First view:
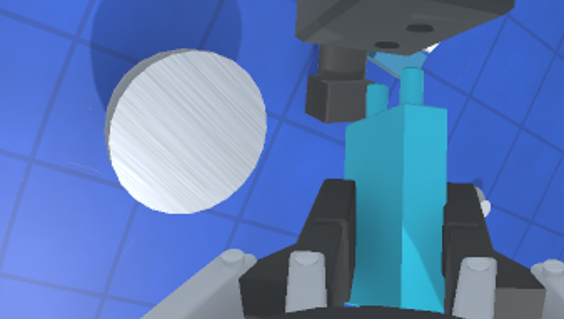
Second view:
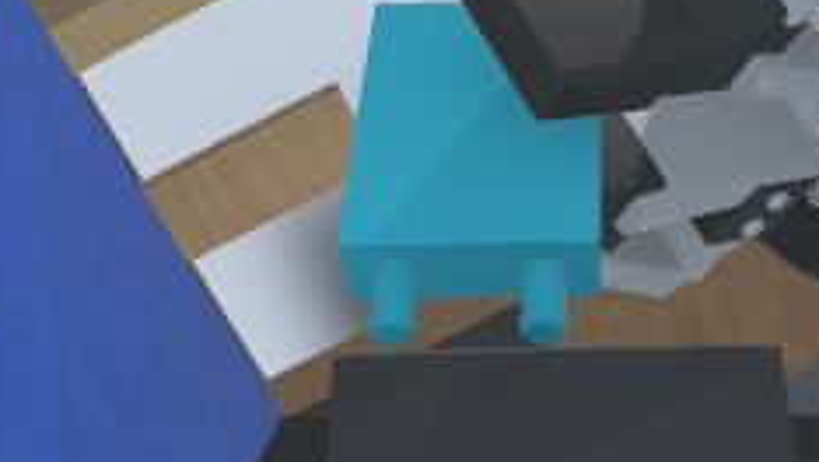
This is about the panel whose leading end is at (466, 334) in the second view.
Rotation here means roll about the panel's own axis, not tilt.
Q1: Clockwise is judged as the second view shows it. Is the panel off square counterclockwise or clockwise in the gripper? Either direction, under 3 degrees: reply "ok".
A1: Counterclockwise
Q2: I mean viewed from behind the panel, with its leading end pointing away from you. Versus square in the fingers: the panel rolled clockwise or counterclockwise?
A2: Clockwise
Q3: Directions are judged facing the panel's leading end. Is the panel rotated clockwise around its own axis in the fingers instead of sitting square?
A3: No
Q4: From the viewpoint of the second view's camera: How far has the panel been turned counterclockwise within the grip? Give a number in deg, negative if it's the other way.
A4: 29
